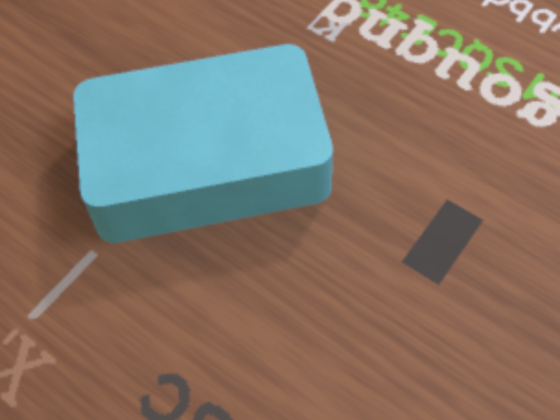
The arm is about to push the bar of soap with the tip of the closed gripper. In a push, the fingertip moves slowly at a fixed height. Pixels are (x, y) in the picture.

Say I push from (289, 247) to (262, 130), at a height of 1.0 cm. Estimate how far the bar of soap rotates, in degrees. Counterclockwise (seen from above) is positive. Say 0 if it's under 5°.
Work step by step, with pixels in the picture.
In the picture, it goes mostly up.
The center of mass is at (203, 140). Projected to the push's height, it's at (204, 145).
The push's line passes right of the center of mass.
Pushing up, right of the center of mass, turns it counterclockwise.
Answer: 37
